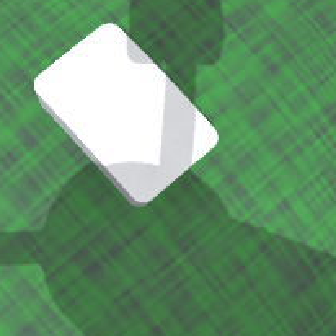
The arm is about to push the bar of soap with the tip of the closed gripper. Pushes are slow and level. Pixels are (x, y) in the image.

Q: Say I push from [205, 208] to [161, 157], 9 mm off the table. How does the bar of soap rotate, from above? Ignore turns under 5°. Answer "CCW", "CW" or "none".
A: none
